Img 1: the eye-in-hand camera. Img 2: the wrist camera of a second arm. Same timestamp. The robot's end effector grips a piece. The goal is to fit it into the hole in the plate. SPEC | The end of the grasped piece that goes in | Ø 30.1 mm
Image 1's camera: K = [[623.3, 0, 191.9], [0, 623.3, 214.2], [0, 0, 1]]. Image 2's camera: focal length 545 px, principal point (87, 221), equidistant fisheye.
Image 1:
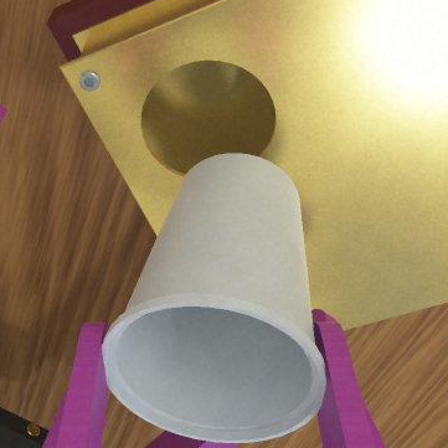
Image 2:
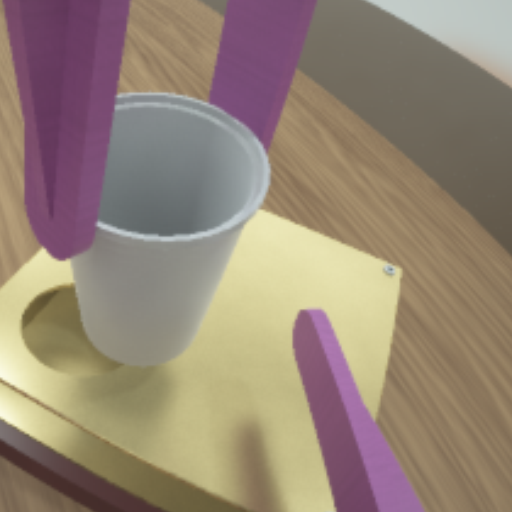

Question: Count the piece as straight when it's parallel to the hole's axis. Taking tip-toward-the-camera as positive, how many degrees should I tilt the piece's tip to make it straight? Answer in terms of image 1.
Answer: -2 degrees

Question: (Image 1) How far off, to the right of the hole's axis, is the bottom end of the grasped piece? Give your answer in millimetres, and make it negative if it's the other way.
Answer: 5.9

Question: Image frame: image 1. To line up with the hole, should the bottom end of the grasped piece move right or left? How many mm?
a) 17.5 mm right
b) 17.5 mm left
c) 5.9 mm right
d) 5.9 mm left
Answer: d

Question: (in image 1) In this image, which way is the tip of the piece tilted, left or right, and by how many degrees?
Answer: Right, 9 degrees

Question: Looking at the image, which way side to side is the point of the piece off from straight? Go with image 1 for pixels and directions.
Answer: Right

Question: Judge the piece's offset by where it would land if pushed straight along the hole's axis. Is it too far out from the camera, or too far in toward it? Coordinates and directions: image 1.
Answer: Too far out from the camera, 14.9 mm.

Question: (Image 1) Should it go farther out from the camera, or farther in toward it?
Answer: Farther in toward the camera, 14.9 mm.
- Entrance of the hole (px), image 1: (208, 124)
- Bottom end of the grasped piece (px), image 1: (238, 203)
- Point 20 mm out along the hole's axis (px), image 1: (210, 167)
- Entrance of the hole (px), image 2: (81, 326)
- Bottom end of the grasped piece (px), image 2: (141, 314)
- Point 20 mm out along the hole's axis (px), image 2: (86, 276)
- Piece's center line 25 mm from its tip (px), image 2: (148, 250)
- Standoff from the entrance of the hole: 14.4 mm
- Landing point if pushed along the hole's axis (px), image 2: (133, 348)
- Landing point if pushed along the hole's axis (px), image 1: (234, 172)
